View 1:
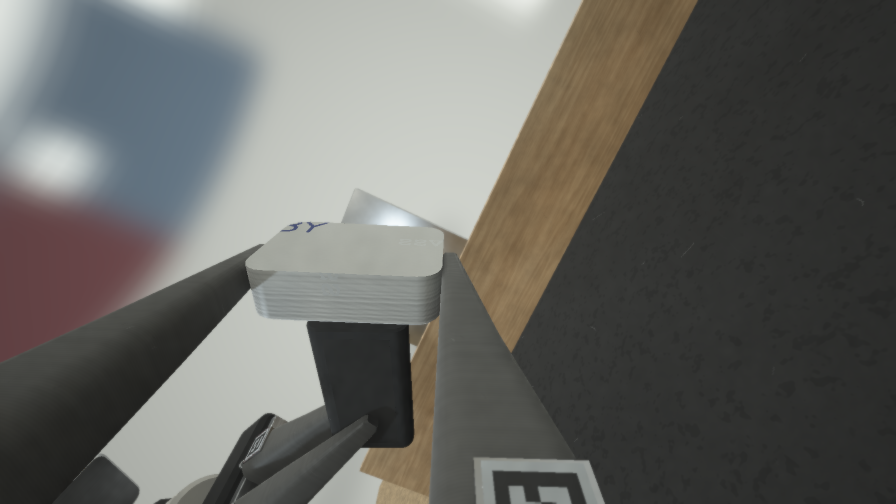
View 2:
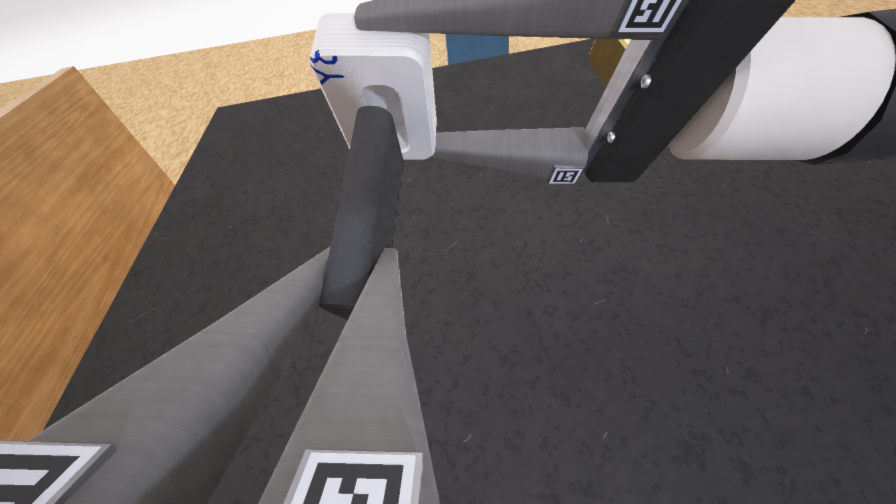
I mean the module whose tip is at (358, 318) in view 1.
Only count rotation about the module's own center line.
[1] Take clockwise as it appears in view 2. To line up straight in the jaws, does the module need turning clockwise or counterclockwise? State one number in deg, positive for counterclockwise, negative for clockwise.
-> -2
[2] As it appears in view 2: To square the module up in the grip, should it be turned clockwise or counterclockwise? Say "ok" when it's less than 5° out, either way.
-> ok
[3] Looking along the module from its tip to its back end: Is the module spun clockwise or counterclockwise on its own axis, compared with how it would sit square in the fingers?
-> Clockwise
